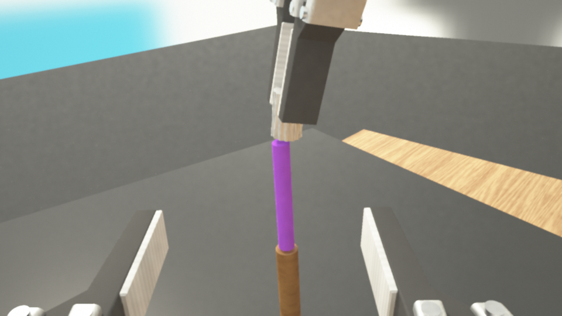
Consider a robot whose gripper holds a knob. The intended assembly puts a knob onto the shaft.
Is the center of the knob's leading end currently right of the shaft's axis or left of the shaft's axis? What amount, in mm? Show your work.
Leading end at (286, 134), shaft at (280, 141)
Gap along the axis ≈ 2.8 mm
Pushed straight on, it lands at (286, 140)
Its miss has a component of 6.1 px right
Scale that way ≈ 2.04 px/mm
Offset = 6.1 / 2.04 = 3.0 mm
Answer: right, 3.0 mm
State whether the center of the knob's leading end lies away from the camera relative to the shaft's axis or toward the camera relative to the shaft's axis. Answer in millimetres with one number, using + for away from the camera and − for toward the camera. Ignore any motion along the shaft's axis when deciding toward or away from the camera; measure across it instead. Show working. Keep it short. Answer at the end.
Leading end at (286, 134), shaft at (280, 141)
Gap along the axis ≈ 2.8 mm
Pushed straight on, it lands at (286, 140)
Its miss has a component of 0.6 px away from the camera
Scale that way ≈ 0.78 px/mm
Offset = 0.6 / 0.78 = 0.8 mm
Answer: 0.8
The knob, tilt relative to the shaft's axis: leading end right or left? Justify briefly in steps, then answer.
Leading end at (286, 134)
10 mm back along its center line: (287, 115)
If it were straight, that would be at (285, 115)
The difference has a component of 2.1 px right
At about 2.09 px/mm, that's 2.1 / 2.09 = 1.0 mm
Its top leans asin(1.0 / 10) = 6° that way, so its leading end points left
Answer: left
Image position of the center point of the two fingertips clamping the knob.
(290, 110)
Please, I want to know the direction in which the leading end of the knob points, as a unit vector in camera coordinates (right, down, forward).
[-0.05, 0.88, 0.47]
